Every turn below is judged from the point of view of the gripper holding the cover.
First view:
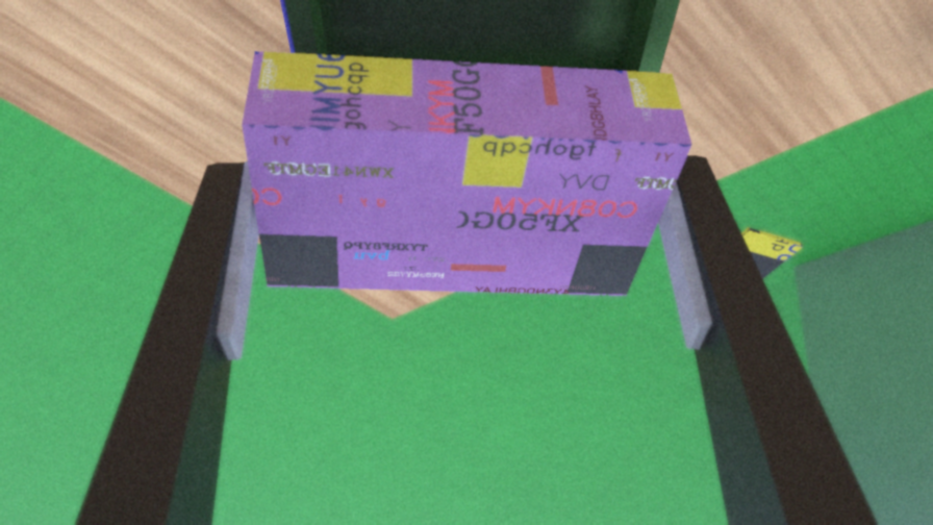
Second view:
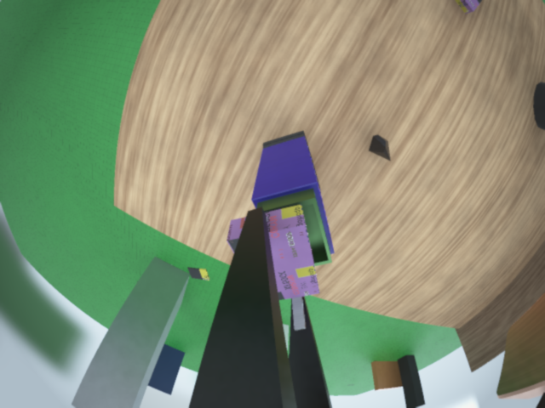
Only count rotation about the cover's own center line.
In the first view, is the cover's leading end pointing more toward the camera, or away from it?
away

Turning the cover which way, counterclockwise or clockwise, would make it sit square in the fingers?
counterclockwise

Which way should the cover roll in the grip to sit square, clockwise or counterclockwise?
counterclockwise
